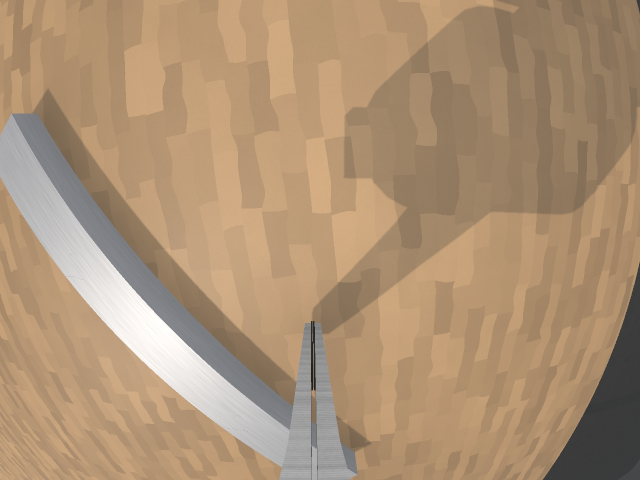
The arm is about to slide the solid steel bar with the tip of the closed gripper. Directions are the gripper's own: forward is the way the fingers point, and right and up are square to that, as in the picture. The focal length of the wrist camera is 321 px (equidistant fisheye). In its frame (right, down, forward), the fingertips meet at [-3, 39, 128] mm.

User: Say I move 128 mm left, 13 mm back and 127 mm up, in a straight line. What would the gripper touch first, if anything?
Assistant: Nothing

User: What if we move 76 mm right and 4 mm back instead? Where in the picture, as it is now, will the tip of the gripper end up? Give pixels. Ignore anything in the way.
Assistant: [485, 328]

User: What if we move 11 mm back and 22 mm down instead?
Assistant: [313, 390]
